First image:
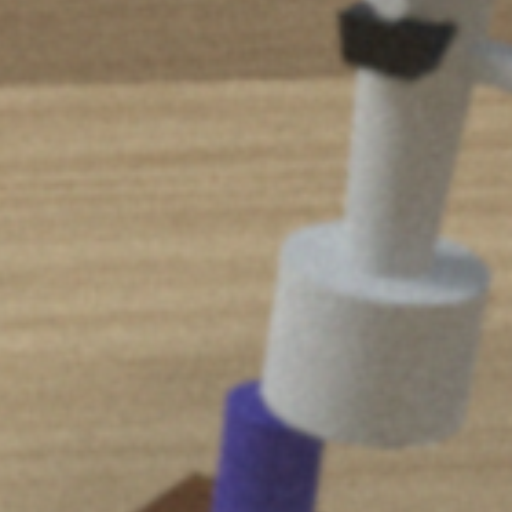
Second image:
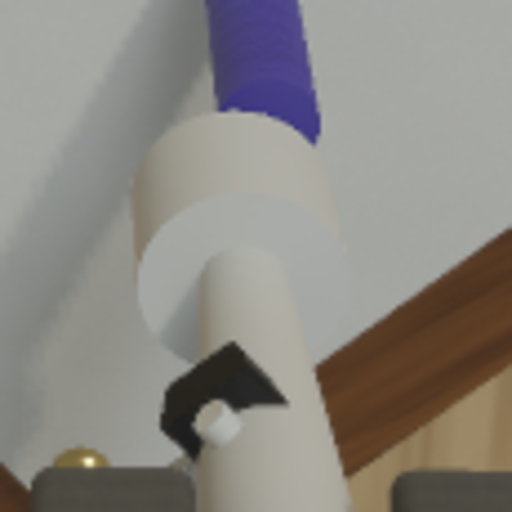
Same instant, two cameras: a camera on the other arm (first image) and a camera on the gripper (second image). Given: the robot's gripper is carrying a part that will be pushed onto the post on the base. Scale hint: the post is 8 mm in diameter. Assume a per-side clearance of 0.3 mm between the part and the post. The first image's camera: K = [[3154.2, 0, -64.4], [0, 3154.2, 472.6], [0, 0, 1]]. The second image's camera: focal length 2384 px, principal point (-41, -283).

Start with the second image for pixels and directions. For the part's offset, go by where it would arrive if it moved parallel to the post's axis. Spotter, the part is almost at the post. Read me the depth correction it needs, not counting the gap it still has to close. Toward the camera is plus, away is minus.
+5.4 mm
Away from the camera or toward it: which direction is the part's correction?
Toward the camera.
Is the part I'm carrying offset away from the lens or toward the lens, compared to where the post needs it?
It's offset away from the lens.
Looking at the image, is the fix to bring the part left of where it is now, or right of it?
The fix is to bring it right.
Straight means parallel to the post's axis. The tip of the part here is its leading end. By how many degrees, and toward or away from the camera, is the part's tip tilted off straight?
2 degrees, toward the camera.
